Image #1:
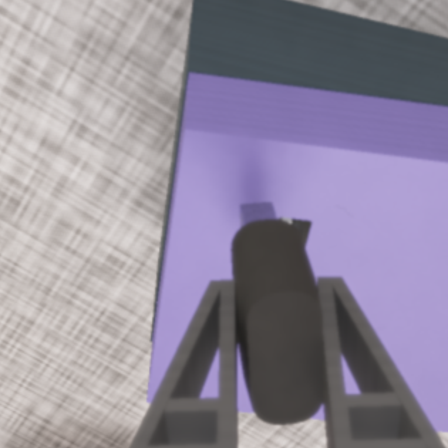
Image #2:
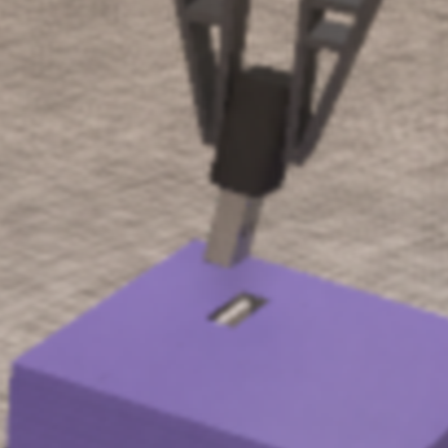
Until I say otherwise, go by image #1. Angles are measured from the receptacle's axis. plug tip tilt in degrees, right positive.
-6
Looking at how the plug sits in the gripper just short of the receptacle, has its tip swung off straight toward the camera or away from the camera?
Its tip has swung 14° away from the camera.
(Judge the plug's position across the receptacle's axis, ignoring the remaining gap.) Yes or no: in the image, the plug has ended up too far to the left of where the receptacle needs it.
Yes
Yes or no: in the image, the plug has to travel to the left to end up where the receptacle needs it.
No
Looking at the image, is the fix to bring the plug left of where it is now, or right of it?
The fix is to bring it right.
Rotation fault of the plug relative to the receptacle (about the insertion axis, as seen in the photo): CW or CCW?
CCW
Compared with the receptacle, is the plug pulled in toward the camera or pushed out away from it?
Pulled in
